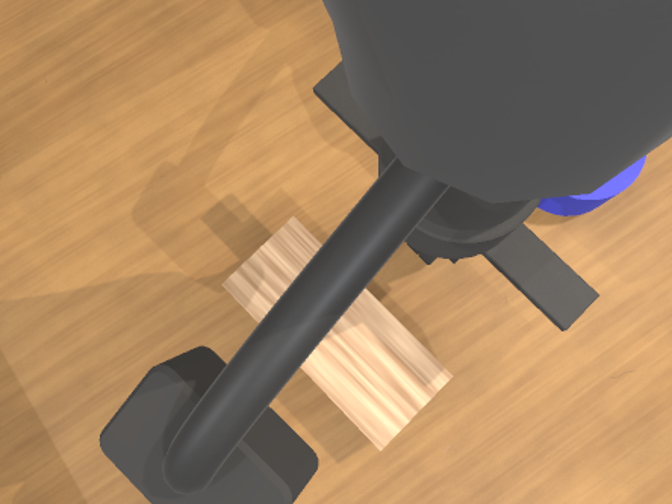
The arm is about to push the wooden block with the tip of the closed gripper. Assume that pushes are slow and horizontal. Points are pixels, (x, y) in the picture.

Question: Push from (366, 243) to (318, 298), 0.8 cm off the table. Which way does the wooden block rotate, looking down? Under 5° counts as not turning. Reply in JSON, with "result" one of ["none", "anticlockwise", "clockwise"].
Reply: {"result": "anticlockwise"}
